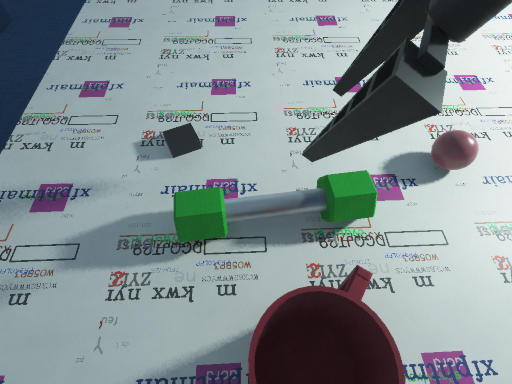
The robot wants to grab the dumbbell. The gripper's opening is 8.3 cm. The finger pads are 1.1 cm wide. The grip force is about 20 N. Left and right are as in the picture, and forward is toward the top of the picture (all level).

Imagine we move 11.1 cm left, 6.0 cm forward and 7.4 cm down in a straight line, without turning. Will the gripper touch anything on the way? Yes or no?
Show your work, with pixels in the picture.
Path of the gripper's tip: (323, 121) to (211, 131)
Height above the table: 9.9 cm to 2.5 cm
Nothing is in the way.
Answer: No
